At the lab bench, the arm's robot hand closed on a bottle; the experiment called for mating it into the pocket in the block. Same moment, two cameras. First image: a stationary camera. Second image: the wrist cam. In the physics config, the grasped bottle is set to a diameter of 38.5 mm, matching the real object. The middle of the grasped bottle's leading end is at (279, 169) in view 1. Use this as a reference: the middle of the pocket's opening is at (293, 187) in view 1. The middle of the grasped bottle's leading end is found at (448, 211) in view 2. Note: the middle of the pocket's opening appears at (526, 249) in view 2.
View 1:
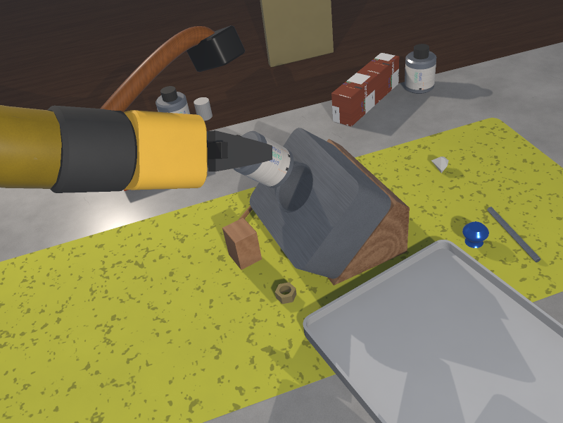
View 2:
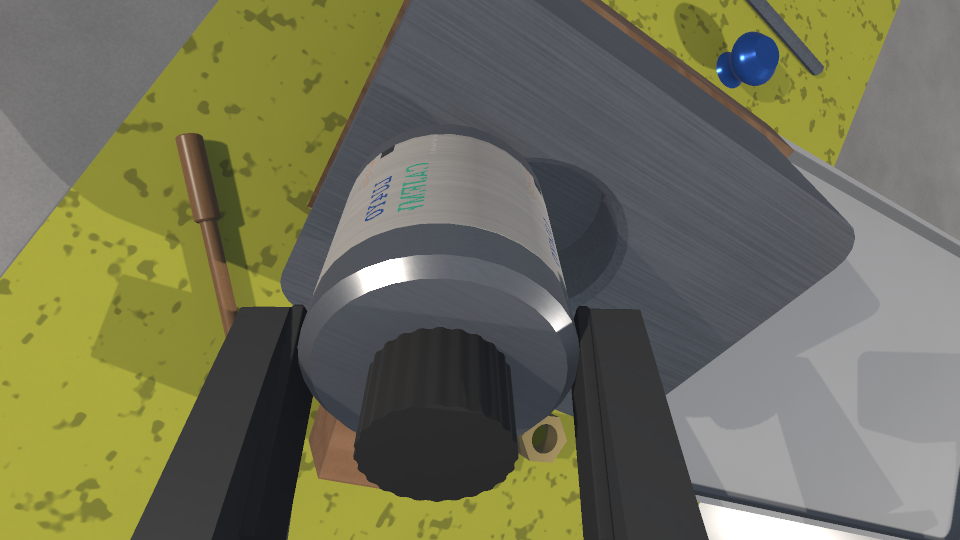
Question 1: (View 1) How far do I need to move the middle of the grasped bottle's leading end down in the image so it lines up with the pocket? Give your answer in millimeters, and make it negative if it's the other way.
10.3

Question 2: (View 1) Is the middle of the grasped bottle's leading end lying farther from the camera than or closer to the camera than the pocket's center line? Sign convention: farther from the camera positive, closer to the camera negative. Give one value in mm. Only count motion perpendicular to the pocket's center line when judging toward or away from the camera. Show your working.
View 1: leading end at (279, 169), pocket at (293, 187)
View 2: leading end at (448, 211), pocket at (526, 249)
Let g be the gap along the axis, d the offset away from view 1's camera, and s the offset downward in view 1
s ≈ -10.3 mm
In view 1 it looks 18.5 mm out along the axis: 0.76 g + 0.65 d + 0.01 s = 18.5
In view 2 it looks -14.8 mm across the axis (right is positive): -0.92 d - 0.38 s = -14.8
Solving: g = 7.1 mm, d = 20.3 mm
Answer: 20.3

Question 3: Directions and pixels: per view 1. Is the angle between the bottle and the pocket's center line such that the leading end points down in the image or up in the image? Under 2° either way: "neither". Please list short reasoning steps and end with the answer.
Leading end at (279, 169)
10 mm back along its center line: (272, 165)
If it were straight, that would be at (271, 165)
The difference has a component of 0.6 px up in the image
At about 1.11 px/mm, that's 0.6 / 1.11 = 0.5 mm
Its rear end leans asin(0.5 / 10) = 3° that way, so its leading end points down in the image
Answer: down
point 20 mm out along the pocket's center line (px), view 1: (277, 180)
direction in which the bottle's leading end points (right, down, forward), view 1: [0.69, 0.31, 0.66]
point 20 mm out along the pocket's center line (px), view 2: (532, 308)
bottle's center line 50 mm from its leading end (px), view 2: (438, 413)
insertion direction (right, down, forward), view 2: [-0.01, -0.64, 0.77]
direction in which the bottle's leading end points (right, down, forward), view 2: [-0.03, -0.60, 0.80]
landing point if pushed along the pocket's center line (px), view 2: (449, 193)
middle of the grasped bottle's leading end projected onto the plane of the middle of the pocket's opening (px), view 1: (285, 171)
